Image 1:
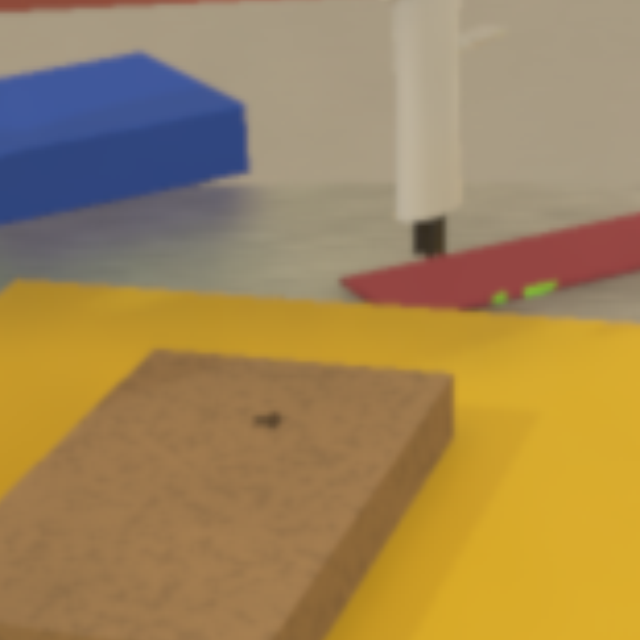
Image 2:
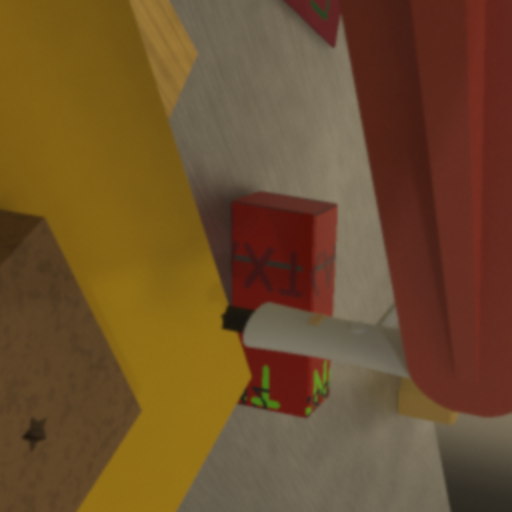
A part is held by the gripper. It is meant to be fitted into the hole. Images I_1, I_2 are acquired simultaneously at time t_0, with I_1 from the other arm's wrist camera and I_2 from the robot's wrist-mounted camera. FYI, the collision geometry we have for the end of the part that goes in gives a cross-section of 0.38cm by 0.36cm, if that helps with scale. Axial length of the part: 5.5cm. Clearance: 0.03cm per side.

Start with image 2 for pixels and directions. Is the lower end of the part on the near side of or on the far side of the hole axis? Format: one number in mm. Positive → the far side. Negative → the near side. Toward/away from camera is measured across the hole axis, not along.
25
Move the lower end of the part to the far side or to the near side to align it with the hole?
near side
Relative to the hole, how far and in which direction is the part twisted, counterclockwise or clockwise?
It's twisted 21° clockwise.
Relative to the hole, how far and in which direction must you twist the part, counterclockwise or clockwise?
Twist it 21° counterclockwise.
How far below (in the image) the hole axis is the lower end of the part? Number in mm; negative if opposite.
-20
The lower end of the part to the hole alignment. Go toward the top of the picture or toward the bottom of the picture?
down
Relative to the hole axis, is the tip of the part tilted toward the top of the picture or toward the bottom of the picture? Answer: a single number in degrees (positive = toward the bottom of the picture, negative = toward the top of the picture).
0
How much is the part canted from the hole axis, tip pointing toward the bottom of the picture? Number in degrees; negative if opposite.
0
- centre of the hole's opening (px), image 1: (269, 420)
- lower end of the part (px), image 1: (430, 253)
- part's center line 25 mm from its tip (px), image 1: (426, 34)
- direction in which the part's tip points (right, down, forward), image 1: [0.08, 0.88, 0.47]
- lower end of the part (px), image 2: (226, 317)
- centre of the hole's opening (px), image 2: (35, 432)
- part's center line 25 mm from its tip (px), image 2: (384, 348)
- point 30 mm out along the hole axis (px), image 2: (267, 484)
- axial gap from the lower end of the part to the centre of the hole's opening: 8 mm
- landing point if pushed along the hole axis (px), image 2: (176, 308)
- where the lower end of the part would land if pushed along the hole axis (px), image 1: (431, 319)
